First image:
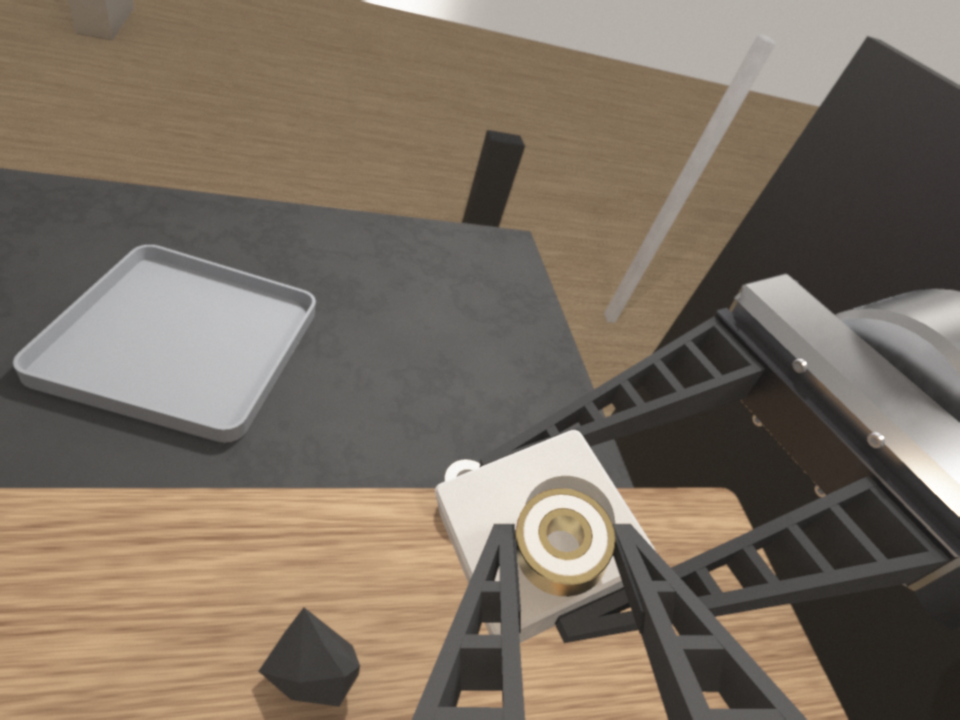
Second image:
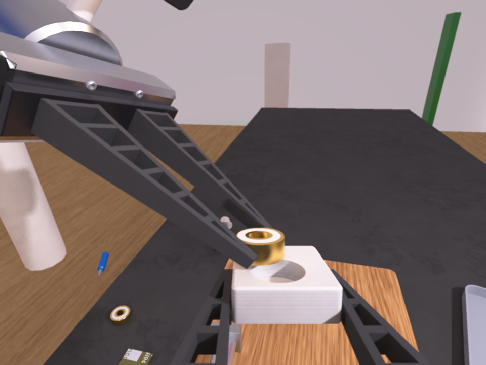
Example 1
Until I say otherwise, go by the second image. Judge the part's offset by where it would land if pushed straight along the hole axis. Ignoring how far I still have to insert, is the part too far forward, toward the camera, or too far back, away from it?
It's too far back.

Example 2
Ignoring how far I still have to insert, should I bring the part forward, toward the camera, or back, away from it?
I should bring it forward.

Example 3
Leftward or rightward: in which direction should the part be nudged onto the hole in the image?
Rightward

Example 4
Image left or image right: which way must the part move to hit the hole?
Image right
